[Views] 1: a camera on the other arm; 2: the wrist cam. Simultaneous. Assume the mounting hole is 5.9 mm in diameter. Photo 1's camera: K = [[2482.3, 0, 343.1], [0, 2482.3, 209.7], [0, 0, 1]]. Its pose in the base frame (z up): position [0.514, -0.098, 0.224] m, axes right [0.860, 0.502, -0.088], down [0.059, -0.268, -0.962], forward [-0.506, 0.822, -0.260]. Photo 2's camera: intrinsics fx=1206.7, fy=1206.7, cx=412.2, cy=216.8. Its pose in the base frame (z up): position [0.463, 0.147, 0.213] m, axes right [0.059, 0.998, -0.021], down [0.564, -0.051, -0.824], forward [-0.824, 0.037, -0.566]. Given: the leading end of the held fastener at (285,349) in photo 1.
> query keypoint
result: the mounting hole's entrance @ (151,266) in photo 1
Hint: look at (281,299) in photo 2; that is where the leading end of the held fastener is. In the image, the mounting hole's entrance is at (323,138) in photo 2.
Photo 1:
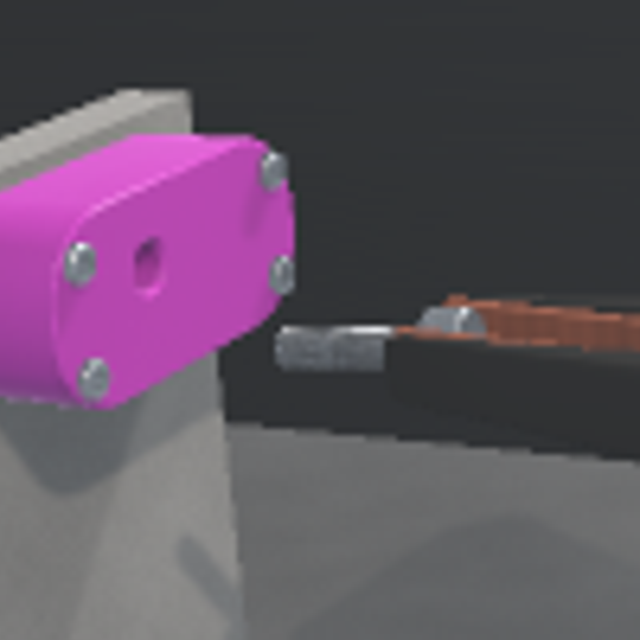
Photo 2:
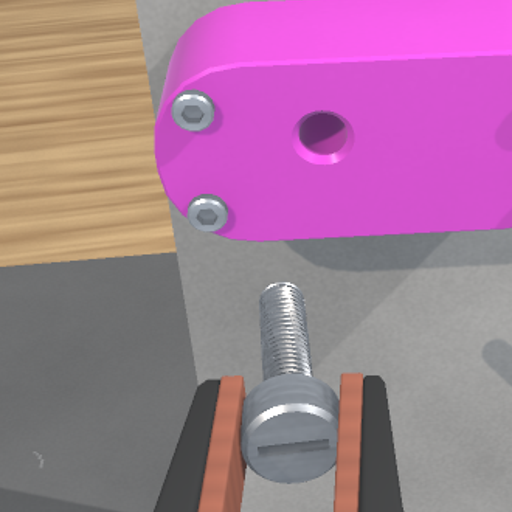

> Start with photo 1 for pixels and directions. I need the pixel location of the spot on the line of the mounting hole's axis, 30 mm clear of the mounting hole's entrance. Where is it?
(359,284)
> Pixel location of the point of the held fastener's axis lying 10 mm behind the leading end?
(360,348)
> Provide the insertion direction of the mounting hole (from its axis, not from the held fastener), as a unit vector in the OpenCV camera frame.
[-0.86, -0.06, 0.51]
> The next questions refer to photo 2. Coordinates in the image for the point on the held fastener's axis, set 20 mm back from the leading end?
(291,416)
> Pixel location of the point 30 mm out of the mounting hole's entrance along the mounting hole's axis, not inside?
(322,290)
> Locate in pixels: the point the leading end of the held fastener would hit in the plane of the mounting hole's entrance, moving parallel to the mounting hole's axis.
(286,189)
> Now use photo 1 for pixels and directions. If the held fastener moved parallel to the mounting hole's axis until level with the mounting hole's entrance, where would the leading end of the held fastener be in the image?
(135,333)
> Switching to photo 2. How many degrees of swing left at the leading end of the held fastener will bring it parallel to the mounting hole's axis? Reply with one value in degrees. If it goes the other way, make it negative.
-4.3
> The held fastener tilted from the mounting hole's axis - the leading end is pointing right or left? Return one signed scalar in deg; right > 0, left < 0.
-4.3
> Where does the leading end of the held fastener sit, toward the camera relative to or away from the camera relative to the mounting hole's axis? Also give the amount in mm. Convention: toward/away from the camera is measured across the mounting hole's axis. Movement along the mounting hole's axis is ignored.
Away, 7.6 mm
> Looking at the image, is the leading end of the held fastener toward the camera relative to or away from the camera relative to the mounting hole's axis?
Away
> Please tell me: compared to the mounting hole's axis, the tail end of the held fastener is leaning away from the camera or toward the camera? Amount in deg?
Toward, 4.6 degrees
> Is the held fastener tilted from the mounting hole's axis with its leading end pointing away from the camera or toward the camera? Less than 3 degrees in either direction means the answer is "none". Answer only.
Away
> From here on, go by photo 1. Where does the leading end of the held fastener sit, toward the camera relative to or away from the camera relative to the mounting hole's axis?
Toward
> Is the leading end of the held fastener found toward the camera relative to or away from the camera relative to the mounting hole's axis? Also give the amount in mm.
Toward, 2.1 mm
